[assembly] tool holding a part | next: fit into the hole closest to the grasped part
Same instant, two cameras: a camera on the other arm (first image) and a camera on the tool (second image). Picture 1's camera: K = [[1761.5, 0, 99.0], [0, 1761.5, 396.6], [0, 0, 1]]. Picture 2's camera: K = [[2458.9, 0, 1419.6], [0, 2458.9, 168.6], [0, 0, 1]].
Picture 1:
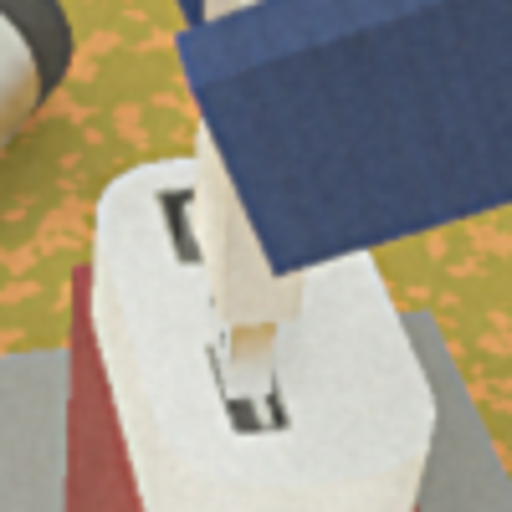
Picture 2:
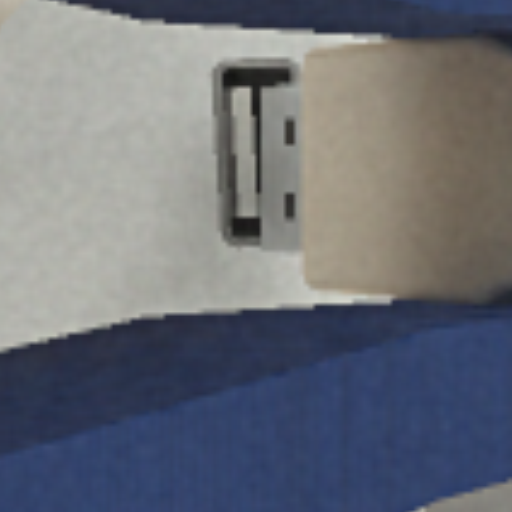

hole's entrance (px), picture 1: (247, 385)
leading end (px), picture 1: (237, 357)
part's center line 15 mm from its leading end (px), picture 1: (247, 245)
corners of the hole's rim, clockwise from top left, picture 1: (210, 346), (256, 341), (286, 426), (238, 431)
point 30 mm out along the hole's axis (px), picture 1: (279, 152)
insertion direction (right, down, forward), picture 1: [-0.04, 0.70, 0.71]
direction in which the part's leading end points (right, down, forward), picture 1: [-0.01, 0.70, 0.71]
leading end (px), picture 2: (291, 169)
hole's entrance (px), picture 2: (261, 152)
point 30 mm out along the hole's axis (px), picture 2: (418, 150)
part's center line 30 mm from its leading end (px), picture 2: (468, 169)
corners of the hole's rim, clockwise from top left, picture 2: (220, 68), (291, 66), (301, 233), (231, 239)
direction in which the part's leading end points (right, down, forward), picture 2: [-0.71, 0.00, 0.71]
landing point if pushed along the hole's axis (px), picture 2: (277, 168)
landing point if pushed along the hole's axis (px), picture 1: (234, 378)
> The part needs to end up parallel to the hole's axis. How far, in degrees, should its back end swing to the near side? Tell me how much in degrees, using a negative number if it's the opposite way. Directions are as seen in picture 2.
+1.8
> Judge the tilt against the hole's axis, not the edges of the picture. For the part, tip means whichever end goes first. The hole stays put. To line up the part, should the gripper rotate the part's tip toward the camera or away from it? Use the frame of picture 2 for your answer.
Rotate the tip 1.8° away from the camera.
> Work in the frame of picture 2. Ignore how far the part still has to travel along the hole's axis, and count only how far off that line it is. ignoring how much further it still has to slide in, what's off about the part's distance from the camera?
it's too far
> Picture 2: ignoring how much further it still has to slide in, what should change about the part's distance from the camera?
make it closer
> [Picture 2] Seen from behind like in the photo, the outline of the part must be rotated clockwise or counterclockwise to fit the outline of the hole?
counterclockwise
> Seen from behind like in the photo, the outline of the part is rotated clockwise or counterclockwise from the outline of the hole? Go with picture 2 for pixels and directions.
clockwise
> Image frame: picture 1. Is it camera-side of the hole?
No.
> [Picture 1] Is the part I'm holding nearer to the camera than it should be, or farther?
It's farther than it should be.
